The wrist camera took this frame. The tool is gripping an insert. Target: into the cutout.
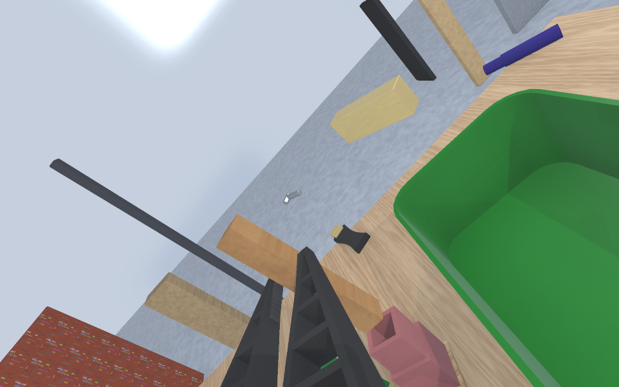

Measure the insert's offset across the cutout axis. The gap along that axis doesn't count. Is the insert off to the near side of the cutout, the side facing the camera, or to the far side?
near

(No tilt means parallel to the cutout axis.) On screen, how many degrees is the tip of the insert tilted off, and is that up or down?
9°, up

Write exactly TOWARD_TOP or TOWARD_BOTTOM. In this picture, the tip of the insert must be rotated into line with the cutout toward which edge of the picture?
TOWARD_BOTTOM

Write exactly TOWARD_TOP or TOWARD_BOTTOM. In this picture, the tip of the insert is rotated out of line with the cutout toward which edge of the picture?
TOWARD_TOP

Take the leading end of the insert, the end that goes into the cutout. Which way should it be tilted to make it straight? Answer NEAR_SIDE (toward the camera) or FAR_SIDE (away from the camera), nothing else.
FAR_SIDE

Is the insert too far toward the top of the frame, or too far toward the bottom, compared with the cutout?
Too far toward the top

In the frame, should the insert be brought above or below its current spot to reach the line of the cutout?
Below

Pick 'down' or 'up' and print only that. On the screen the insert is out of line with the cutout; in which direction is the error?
up
